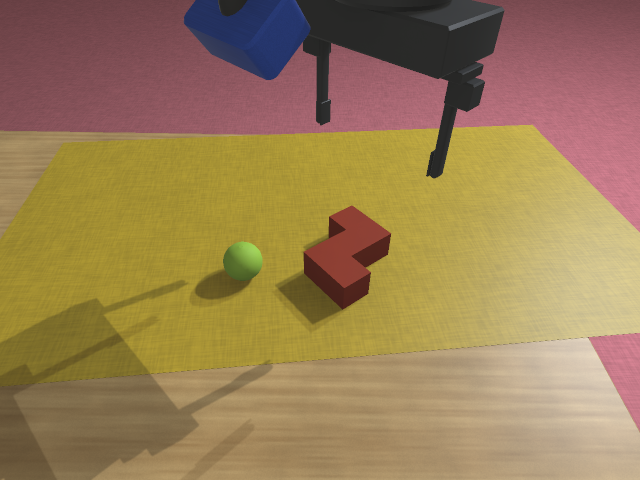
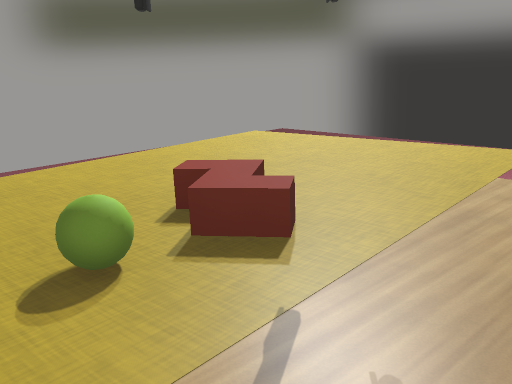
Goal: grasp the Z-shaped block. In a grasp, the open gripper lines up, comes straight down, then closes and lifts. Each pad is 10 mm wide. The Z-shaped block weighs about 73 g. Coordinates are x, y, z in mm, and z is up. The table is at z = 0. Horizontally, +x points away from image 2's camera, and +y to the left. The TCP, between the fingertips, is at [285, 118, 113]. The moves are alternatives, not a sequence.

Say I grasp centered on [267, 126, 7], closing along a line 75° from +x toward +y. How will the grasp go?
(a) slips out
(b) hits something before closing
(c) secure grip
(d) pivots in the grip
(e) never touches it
c

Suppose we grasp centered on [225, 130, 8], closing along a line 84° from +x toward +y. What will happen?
The fingers miss it, and close on air.

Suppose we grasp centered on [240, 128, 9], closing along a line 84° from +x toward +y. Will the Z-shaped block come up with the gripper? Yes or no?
Yes

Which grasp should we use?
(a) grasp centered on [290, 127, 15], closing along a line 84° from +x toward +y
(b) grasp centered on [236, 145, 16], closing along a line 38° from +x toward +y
(a)

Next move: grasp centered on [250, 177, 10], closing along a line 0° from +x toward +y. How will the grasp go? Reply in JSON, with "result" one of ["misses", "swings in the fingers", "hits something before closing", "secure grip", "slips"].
{"result": "hits something before closing"}

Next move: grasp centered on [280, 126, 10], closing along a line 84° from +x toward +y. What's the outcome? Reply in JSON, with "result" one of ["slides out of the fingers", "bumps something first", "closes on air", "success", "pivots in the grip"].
{"result": "success"}
